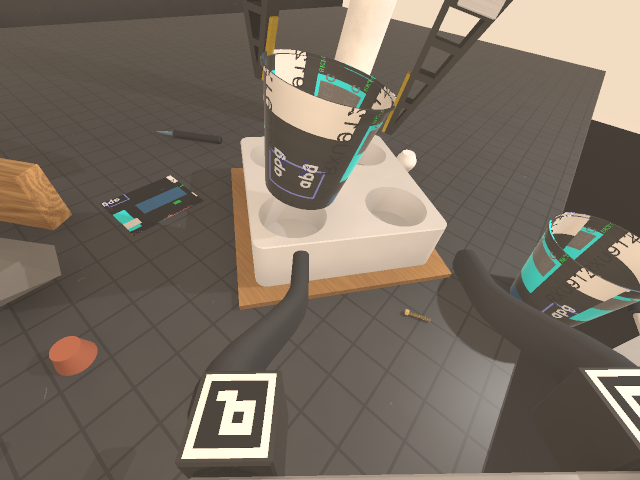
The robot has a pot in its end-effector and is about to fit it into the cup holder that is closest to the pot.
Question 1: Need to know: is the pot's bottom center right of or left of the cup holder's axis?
right
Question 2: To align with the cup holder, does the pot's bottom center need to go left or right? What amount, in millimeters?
left, 5.1 mm
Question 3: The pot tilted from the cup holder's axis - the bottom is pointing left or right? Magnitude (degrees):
left, 10°
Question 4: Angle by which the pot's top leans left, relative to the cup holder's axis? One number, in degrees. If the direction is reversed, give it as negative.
-10
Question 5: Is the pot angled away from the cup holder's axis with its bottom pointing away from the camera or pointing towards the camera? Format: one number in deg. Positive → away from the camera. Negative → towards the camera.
0
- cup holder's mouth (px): (293, 213)
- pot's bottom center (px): (301, 186)
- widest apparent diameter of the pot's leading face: 72 px
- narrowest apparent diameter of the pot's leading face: 41 px
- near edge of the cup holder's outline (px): (291, 238)
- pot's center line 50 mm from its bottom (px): (318, 123)
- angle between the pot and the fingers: 0°
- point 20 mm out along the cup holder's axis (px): (294, 194)
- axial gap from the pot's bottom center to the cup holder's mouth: 29.6 mm
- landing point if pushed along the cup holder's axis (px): (299, 215)
